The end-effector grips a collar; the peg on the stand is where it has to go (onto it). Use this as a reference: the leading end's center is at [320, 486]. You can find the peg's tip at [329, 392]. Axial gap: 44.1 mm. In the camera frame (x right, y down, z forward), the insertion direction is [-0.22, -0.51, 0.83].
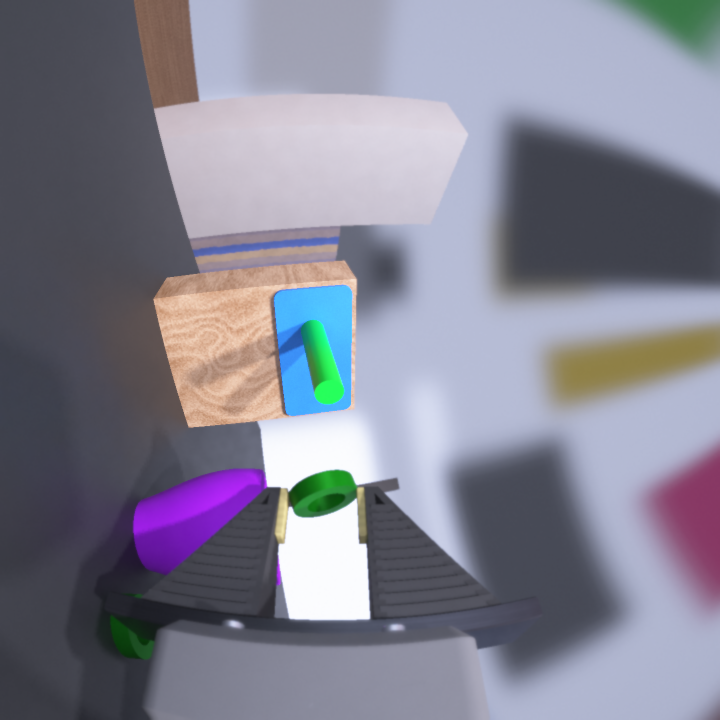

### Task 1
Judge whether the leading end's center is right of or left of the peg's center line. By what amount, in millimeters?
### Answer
left, 11.2 mm
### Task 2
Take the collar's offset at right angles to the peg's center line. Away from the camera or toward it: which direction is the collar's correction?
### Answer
Toward the camera.
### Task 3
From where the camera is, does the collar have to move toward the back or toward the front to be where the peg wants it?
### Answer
front
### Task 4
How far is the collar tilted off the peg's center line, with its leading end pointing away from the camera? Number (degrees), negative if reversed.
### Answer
-14
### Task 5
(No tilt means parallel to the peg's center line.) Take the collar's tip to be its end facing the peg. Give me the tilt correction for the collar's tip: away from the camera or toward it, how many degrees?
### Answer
Away from the camera, 14°
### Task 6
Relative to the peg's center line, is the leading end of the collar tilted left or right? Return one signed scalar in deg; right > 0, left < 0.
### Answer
-7
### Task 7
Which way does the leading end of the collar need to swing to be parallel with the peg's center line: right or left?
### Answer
right
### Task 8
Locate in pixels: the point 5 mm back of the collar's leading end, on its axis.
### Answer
[325, 499]
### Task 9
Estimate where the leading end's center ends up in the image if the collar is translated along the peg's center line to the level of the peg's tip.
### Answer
[304, 404]
